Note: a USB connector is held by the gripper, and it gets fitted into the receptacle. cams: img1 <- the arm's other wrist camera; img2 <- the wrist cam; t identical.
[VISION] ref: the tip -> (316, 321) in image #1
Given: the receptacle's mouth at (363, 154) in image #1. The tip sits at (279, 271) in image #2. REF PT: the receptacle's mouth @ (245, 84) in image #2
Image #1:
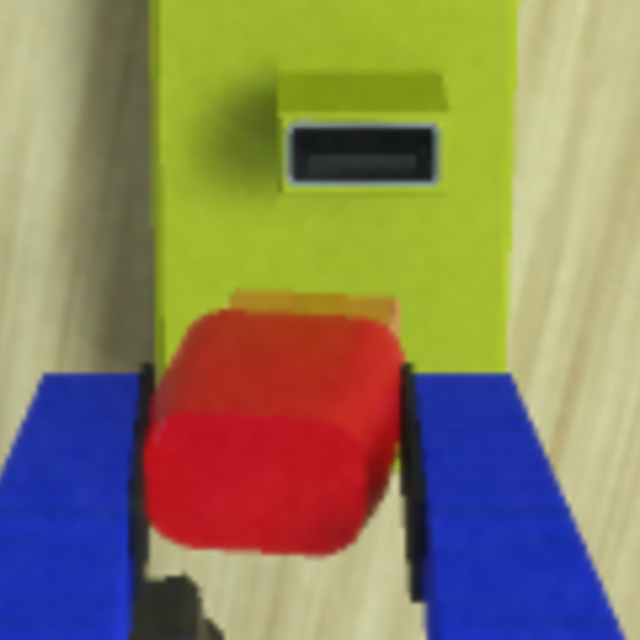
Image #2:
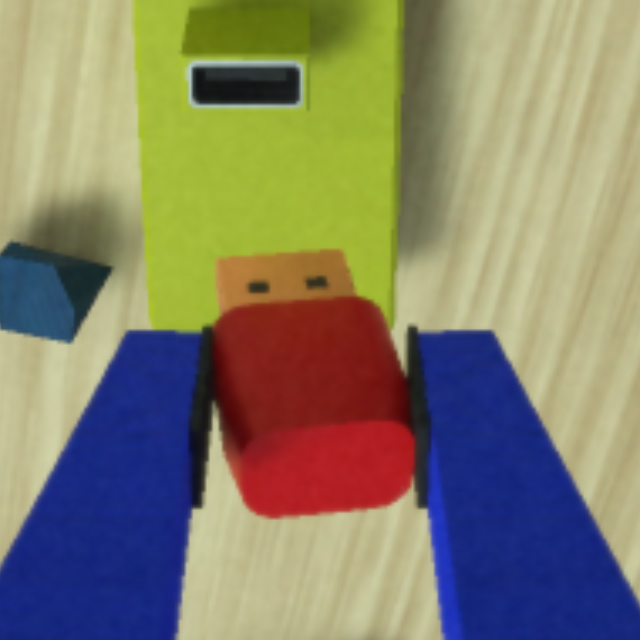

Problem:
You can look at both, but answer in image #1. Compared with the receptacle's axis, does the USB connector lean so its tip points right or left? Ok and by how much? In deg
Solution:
8° right

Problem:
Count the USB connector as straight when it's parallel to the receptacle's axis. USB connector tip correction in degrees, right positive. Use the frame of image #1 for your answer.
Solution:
-8

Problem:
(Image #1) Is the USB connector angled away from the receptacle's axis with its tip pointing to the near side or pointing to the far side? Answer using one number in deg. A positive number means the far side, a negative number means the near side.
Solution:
1

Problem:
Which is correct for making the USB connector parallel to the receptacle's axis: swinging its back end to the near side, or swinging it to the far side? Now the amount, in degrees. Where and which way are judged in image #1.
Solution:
1° to the far side

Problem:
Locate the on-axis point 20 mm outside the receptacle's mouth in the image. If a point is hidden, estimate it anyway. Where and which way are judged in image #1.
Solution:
(371, 227)

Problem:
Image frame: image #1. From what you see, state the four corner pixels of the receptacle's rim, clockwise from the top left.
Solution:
(291, 126), (435, 127), (434, 182), (291, 181)

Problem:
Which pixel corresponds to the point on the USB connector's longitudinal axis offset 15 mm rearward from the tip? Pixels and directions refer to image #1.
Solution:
(287, 398)

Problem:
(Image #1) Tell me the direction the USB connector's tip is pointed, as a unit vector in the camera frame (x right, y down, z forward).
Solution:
[0.15, -0.39, 0.91]

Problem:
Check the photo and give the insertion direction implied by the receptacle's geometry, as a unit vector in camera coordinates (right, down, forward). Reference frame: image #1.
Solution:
[0.00, -0.40, 0.91]

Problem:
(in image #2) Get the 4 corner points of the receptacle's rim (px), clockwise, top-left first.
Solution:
(191, 64), (299, 65), (299, 104), (192, 103)

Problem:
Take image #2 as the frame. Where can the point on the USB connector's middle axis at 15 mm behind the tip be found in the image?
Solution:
(302, 365)

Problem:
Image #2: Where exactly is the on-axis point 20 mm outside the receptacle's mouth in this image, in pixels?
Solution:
(238, 165)

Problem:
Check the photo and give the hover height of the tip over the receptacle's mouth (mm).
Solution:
41

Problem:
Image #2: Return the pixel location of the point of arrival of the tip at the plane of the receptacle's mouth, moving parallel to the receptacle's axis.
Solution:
(285, 84)

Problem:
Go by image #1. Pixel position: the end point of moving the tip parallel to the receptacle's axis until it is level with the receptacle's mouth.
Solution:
(309, 155)

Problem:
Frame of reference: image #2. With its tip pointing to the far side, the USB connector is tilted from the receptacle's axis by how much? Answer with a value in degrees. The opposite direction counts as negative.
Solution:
0
